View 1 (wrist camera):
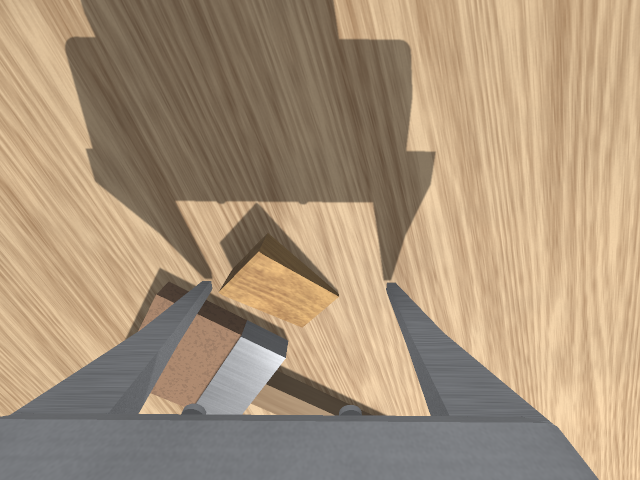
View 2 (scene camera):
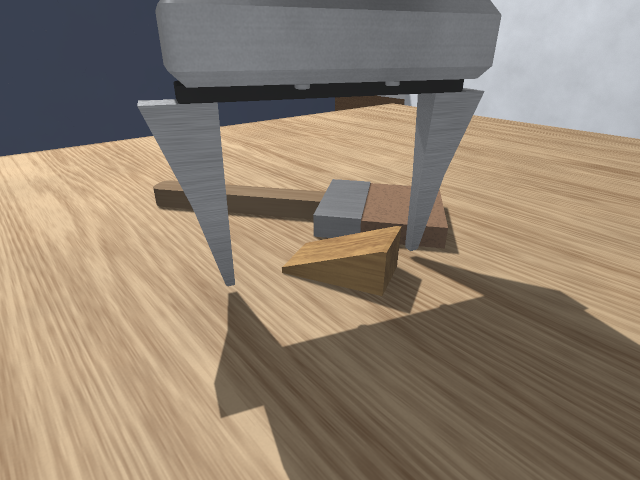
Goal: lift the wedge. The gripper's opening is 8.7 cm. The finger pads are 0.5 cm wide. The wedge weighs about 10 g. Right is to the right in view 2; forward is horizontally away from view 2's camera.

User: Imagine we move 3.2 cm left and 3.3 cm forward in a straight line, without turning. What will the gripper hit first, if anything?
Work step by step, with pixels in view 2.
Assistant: Path of the gripper's tip: (327, 264) to (267, 233)
Height above the table: 0.4 cm to 0.4 cm
After 1.5 cm, a finger hits the paintbrush at (392, 223).
Answer: The paintbrush
